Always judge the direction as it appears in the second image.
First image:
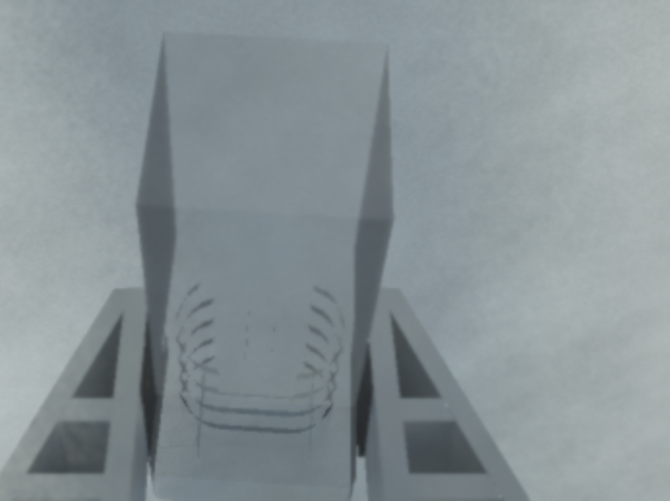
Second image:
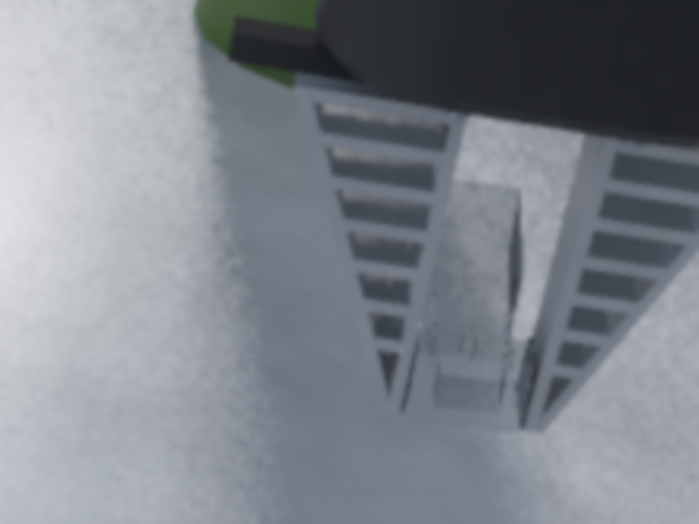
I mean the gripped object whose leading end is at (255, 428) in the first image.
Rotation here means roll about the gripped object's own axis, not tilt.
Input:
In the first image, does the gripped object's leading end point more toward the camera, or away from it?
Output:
Away
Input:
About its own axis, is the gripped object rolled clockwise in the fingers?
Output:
No
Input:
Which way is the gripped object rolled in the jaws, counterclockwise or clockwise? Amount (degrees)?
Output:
Counterclockwise, 3°
